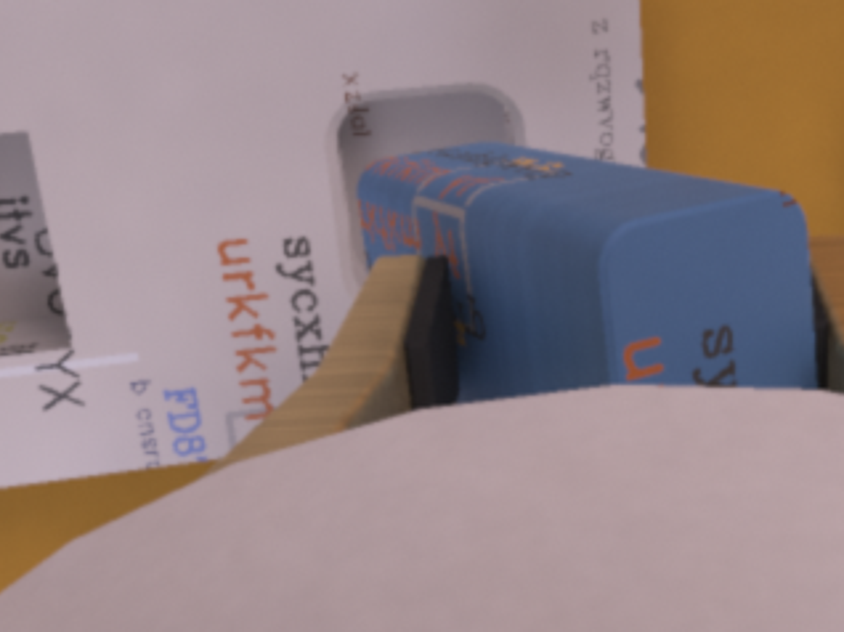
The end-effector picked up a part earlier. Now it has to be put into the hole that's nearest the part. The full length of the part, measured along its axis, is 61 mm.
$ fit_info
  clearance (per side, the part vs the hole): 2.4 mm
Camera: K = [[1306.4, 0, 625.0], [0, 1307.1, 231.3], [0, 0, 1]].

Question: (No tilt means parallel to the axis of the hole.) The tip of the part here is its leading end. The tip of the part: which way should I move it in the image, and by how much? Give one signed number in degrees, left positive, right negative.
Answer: -20°
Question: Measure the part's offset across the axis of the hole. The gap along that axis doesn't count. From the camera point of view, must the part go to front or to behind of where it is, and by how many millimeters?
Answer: To behind, 3 mm
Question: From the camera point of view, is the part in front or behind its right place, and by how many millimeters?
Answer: In front, 3 mm
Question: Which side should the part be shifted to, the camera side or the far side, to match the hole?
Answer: The far side, 3 mm.
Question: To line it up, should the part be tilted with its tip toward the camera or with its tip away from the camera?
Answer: Tilt it 7° with its tip toward the camera.
